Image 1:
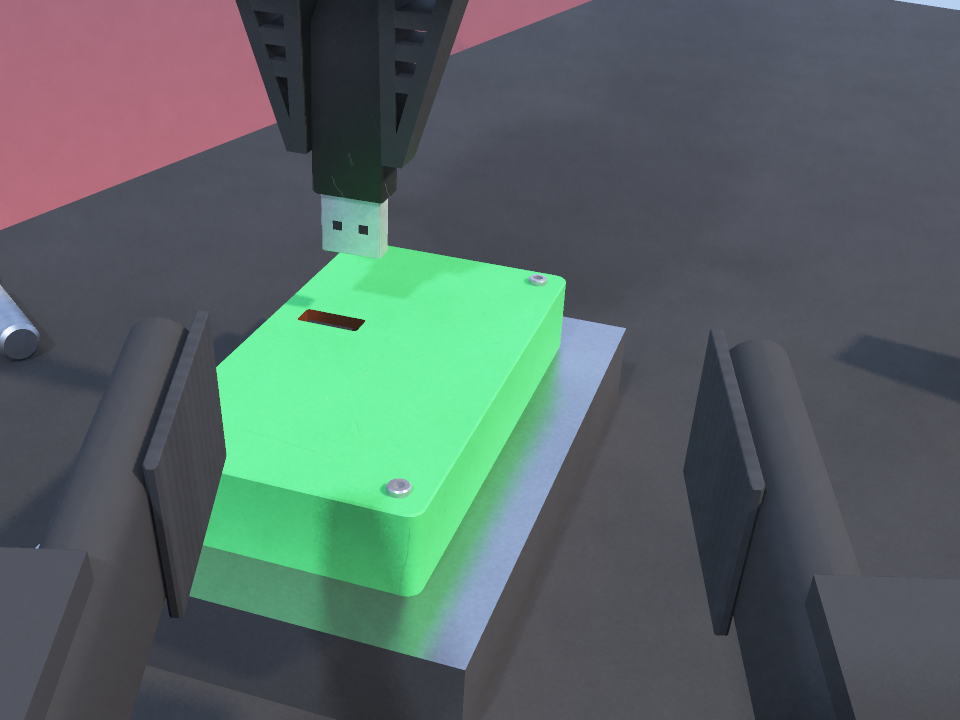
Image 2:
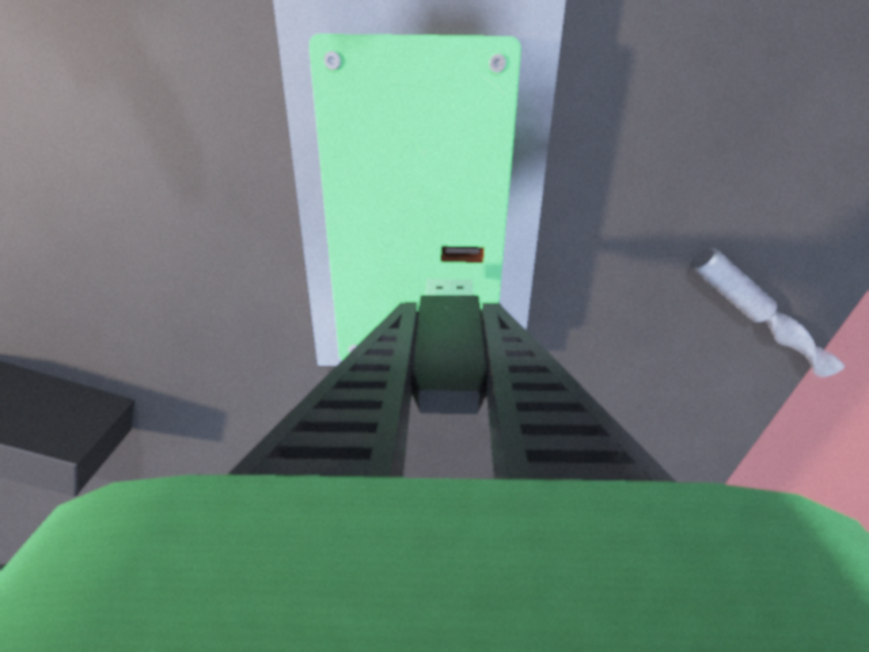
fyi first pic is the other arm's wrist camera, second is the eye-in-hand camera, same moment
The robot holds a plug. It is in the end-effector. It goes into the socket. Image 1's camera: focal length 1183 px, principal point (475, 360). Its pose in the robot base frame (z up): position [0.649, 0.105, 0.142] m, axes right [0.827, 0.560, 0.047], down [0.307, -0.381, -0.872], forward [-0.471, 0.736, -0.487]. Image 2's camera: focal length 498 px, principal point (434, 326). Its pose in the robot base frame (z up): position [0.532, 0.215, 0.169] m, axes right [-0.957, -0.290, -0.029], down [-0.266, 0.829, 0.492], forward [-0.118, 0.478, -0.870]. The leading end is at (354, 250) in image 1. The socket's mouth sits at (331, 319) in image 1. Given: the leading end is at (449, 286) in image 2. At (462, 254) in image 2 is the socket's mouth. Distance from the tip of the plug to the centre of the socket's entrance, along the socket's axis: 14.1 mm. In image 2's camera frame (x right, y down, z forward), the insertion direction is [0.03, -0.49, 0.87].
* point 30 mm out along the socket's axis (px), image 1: (329, 176)
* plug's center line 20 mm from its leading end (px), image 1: (354, 151)
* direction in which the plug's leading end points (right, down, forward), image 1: [-0.05, 0.87, 0.49]
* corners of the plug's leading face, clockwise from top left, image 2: (427, 278), (472, 278), (471, 293), (427, 293)
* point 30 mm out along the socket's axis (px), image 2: (464, 301)
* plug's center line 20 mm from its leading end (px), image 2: (449, 322)
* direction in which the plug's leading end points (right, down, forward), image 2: [0.03, -0.49, 0.87]
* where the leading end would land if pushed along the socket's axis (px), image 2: (449, 265)
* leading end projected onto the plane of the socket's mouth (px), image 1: (355, 315)

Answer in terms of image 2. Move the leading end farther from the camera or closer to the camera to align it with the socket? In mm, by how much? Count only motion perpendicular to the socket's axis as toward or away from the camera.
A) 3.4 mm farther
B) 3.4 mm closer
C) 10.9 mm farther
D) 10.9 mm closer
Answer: B

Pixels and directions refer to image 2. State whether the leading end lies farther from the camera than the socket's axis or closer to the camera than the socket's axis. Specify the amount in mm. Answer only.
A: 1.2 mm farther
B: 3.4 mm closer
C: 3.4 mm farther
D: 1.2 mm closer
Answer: C

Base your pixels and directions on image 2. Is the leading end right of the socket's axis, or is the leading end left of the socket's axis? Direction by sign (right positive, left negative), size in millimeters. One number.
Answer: -3.7

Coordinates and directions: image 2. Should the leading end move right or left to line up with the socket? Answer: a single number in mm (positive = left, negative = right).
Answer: -3.7

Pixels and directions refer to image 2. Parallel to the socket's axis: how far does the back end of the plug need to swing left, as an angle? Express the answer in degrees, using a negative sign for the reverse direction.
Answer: 0

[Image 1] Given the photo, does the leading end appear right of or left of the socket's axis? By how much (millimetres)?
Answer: 4.7 mm right
